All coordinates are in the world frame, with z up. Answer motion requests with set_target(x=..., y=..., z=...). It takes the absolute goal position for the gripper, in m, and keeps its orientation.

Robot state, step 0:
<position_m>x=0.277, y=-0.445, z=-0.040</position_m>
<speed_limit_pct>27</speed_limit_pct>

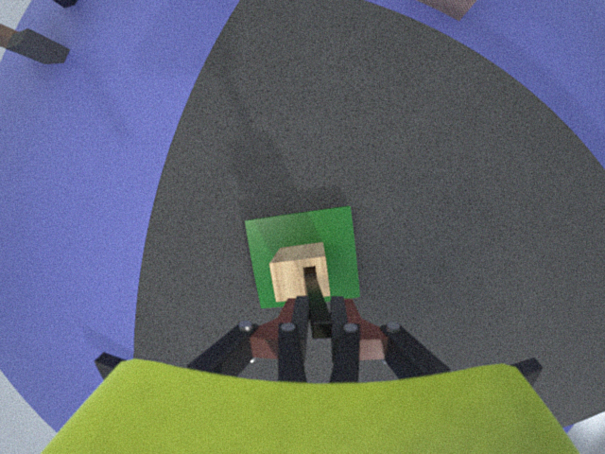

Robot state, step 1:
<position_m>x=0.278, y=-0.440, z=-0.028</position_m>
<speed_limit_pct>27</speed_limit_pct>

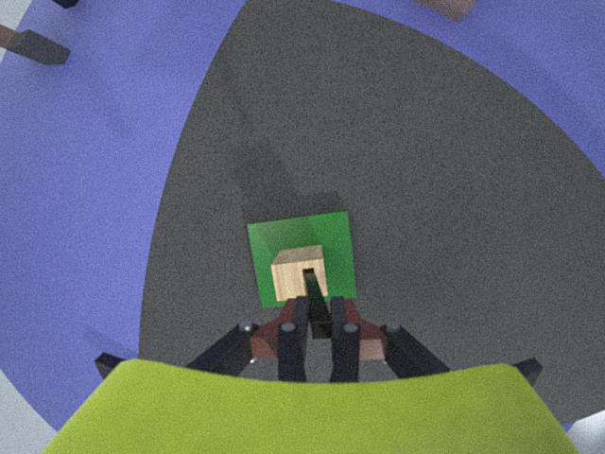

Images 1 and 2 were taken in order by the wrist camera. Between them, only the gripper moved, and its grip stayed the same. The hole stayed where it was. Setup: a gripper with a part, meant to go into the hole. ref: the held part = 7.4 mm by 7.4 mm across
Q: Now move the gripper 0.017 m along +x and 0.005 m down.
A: set_target(x=0.295, y=-0.440, z=-0.033)

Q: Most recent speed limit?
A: 27%
